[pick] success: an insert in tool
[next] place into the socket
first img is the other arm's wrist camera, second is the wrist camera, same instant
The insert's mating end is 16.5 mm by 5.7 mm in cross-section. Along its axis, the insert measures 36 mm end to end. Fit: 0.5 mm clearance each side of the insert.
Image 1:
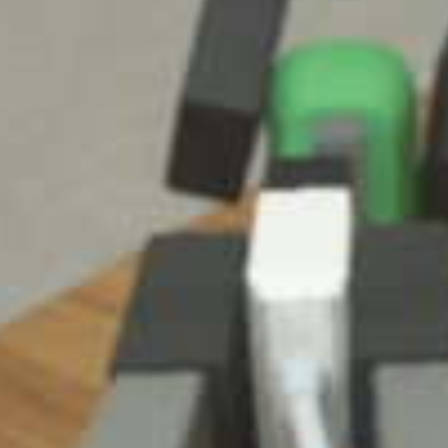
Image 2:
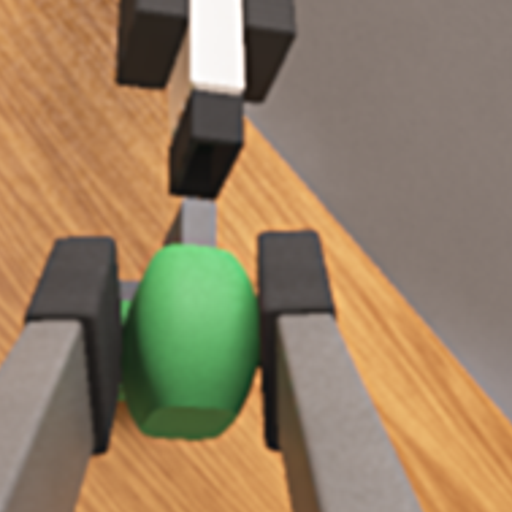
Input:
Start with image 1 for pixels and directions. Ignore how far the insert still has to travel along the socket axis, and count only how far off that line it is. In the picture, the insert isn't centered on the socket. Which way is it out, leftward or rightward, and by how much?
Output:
Rightward, 3.0 mm

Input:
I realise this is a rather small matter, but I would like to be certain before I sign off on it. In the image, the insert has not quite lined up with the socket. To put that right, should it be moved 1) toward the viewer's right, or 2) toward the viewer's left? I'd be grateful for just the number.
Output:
2

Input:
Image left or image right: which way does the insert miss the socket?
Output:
Image right

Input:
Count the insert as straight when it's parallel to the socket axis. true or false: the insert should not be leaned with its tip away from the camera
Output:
false

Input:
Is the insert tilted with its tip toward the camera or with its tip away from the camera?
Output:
It's tilted 2° with its tip toward the camera.

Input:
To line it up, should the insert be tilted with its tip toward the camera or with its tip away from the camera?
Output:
Tilt it 2° with its tip away from the camera.
